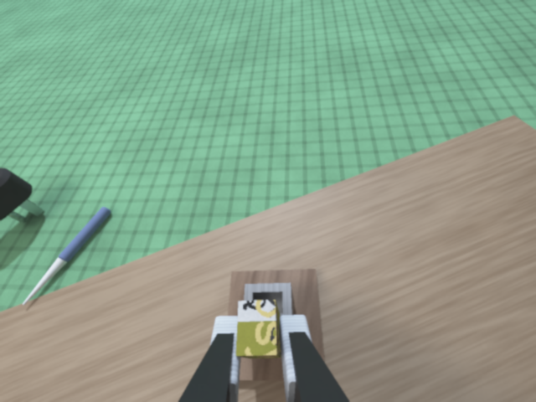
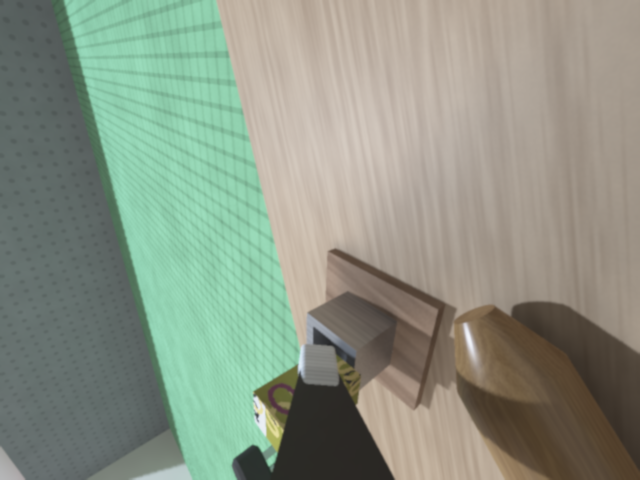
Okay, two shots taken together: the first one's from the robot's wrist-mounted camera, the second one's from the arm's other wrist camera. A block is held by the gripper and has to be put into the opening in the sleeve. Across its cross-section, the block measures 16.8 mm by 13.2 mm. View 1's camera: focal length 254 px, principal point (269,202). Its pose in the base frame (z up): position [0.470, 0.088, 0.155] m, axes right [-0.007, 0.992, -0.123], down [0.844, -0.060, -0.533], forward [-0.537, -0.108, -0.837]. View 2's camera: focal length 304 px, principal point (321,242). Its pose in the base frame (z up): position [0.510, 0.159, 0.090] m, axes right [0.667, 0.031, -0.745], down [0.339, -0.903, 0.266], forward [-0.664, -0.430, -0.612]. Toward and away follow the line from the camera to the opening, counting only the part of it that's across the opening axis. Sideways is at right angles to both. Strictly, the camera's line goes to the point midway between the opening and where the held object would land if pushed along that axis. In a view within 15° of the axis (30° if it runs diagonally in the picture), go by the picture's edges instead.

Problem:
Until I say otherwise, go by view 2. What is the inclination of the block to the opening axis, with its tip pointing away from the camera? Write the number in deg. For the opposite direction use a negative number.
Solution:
1

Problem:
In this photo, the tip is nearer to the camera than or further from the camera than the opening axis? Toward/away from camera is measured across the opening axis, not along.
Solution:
Nearer

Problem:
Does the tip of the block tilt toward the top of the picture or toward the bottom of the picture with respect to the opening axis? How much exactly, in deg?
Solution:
1° down

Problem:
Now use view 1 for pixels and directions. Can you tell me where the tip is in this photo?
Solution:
(265,335)

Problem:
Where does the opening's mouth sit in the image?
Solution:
(267,312)

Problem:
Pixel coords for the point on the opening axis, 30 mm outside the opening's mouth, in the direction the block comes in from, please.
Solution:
(256,297)

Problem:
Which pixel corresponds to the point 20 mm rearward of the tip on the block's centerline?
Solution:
(260,330)

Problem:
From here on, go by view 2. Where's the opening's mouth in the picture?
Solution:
(328,353)

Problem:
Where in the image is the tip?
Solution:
(341,374)

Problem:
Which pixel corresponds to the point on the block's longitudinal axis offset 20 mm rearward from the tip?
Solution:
(296,406)

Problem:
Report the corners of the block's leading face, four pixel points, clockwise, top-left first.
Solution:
(326,346), (361,374), (357,403), (325,373)

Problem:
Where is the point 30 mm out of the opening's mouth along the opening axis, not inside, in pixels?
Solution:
(260,399)

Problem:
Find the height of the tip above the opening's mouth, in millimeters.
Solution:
2.8

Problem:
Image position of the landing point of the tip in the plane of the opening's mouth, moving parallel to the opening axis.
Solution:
(347,370)

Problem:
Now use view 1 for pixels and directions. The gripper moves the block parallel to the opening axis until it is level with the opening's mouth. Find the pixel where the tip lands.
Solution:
(266,336)
